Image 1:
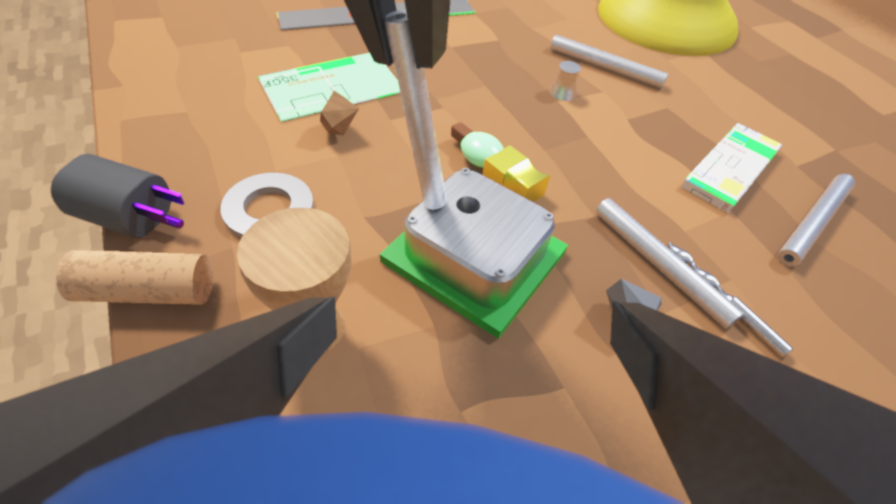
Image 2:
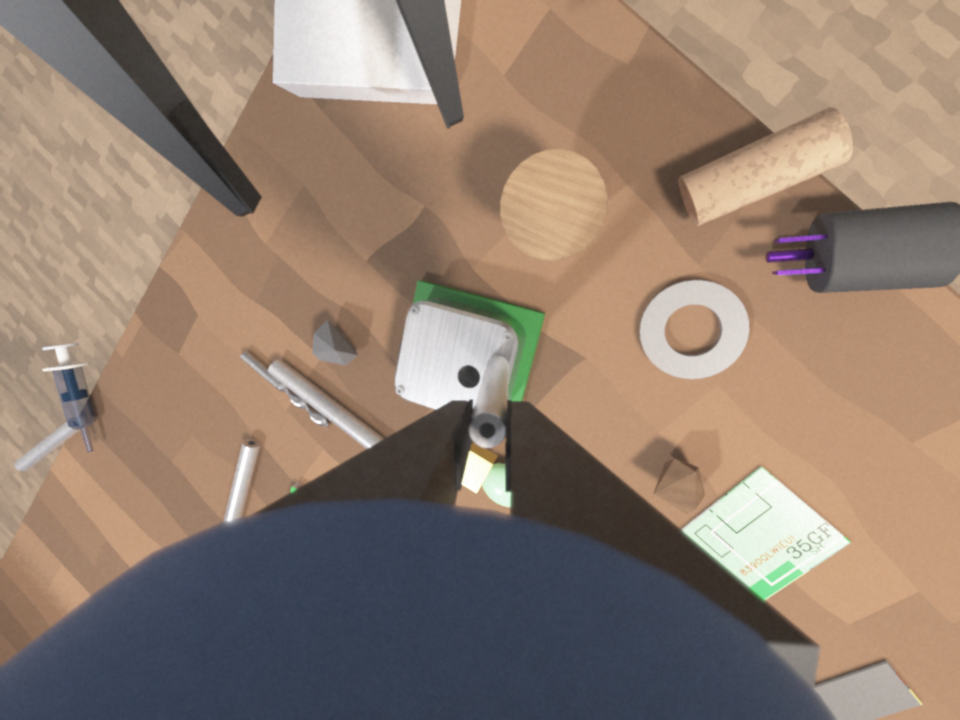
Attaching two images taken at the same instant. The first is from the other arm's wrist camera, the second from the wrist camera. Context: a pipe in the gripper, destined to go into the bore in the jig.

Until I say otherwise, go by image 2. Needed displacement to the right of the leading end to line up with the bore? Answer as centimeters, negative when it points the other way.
-1.46

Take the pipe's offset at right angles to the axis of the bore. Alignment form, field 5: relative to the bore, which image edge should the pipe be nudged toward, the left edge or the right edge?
Left edge

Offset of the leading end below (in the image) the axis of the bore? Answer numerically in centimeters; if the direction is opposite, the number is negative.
-0.62

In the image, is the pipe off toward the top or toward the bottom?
Top
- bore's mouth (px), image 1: (468, 204)
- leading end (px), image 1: (435, 201)
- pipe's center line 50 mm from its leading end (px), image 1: (417, 107)
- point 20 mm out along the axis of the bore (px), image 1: (472, 173)
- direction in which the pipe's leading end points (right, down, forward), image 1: [0.13, 0.68, 0.72]
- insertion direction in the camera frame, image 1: [-0.07, 0.63, 0.77]
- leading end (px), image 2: (497, 366)
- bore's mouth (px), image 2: (468, 376)
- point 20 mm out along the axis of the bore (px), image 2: (455, 387)
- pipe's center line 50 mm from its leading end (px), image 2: (492, 395)
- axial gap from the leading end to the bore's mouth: 0.13 cm
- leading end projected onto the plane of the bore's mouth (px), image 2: (497, 366)
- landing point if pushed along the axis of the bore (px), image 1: (434, 203)
